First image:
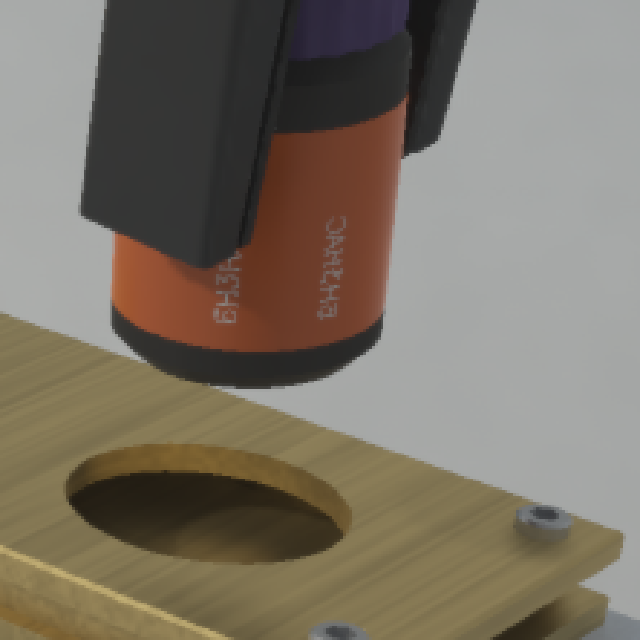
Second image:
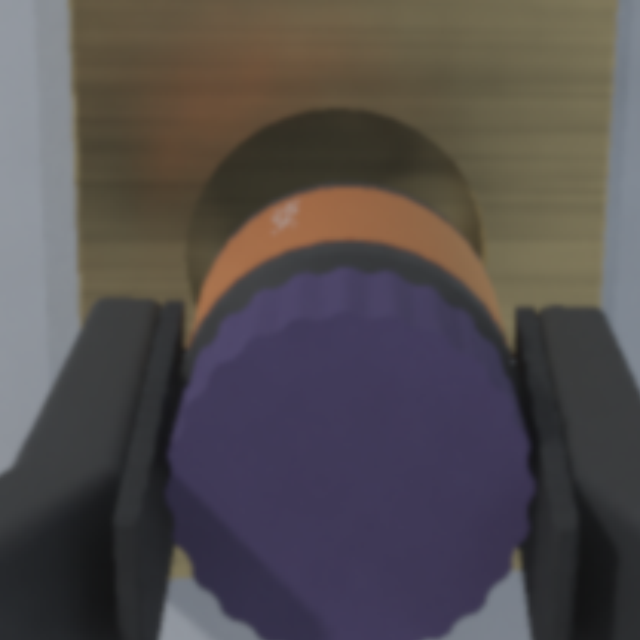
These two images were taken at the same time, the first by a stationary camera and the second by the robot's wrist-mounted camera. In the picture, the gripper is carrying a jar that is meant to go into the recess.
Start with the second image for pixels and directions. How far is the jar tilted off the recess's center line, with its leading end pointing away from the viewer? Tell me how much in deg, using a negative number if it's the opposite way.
3.3
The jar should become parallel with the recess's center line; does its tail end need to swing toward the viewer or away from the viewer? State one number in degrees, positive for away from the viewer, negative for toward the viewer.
3.3
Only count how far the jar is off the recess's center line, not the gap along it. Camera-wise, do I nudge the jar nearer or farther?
nearer
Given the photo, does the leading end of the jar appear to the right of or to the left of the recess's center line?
Left
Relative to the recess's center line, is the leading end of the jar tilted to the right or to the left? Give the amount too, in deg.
3.9° right
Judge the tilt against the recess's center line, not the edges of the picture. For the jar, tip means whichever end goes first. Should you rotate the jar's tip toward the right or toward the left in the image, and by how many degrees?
Toward the left, 3.9°
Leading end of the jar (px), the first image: (243, 341)
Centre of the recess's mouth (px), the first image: (207, 501)
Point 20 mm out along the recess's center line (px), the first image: (240, 293)
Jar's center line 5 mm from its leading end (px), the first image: (248, 288)
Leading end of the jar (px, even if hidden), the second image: (348, 325)
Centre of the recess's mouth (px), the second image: (337, 259)
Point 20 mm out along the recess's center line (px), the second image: (358, 323)
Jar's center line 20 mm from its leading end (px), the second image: (349, 395)
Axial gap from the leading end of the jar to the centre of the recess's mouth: 16 mm
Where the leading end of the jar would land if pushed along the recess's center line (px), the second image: (332, 274)
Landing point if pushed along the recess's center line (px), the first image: (217, 507)
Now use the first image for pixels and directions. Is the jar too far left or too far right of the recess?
right
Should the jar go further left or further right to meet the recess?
left
